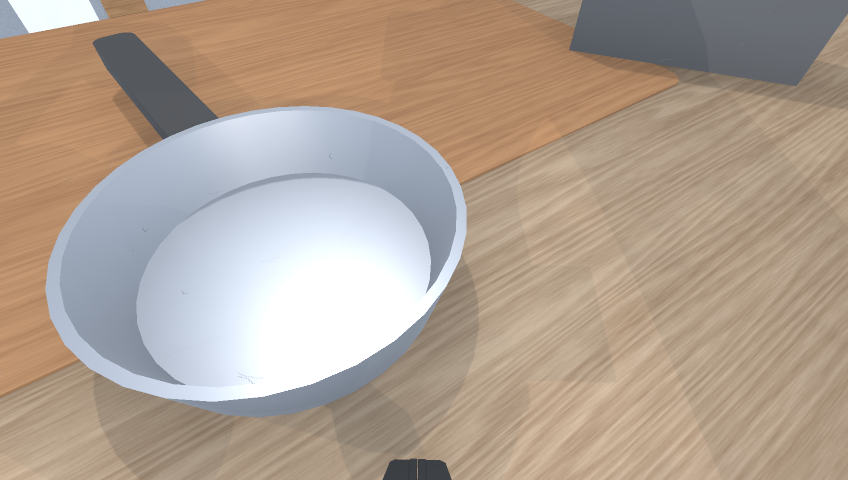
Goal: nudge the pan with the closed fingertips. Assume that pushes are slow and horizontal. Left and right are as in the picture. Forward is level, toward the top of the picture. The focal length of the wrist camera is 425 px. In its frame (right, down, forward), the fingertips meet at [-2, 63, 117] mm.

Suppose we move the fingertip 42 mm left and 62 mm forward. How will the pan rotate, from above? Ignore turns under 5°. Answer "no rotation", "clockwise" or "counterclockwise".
no rotation

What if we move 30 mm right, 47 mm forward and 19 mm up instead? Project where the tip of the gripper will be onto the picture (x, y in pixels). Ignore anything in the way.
[513, 287]
